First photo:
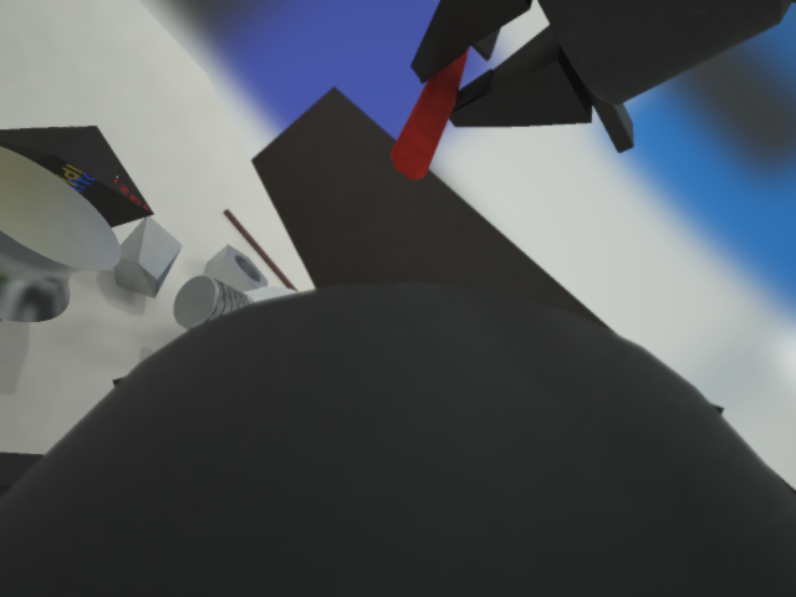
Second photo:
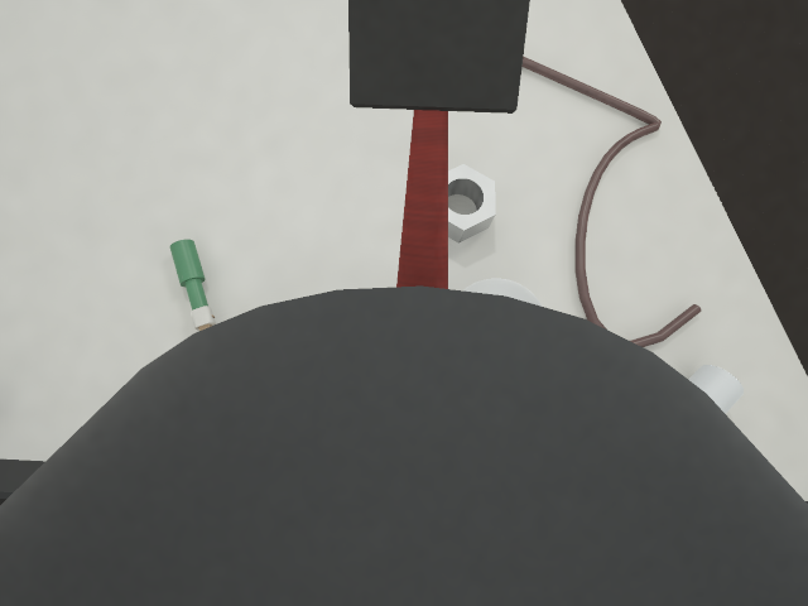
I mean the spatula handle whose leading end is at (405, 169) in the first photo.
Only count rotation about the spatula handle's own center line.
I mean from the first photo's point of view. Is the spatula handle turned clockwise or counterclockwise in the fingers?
counterclockwise
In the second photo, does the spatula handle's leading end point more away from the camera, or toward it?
away
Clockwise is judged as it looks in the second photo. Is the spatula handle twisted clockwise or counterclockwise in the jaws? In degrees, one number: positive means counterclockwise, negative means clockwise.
-13
